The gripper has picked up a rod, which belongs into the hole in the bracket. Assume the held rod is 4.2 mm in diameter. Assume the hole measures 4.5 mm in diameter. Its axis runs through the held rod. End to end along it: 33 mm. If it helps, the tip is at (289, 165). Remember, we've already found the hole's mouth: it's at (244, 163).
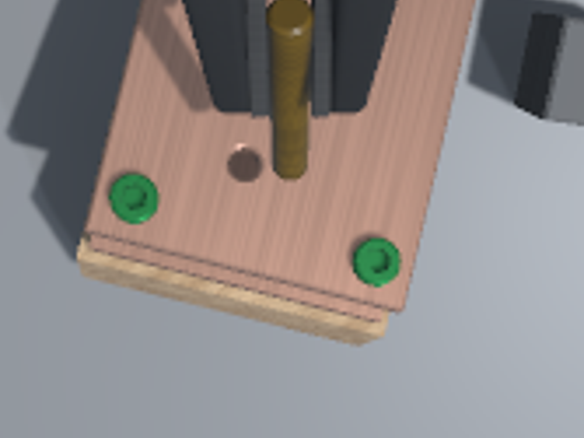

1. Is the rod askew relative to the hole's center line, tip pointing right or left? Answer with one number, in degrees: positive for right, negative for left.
7.1
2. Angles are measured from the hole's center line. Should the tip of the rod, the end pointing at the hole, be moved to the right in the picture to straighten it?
No
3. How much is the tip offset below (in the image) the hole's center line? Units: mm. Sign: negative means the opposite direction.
6
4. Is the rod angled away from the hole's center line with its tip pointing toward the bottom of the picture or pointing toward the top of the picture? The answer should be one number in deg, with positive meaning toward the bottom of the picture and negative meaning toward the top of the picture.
11.8
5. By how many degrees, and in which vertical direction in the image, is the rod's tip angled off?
11.8° down
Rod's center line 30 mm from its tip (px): (289, 29)
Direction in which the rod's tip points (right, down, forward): [0.00, 0.24, 0.97]
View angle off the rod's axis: 24.3°
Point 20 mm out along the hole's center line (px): (259, 126)
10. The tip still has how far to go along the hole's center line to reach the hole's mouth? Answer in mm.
Can't tell exactly from nearly end-on: about 19 to 37 mm. A look from the side would settle it.
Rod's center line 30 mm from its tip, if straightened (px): (331, 94)
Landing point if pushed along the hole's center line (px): (267, 204)
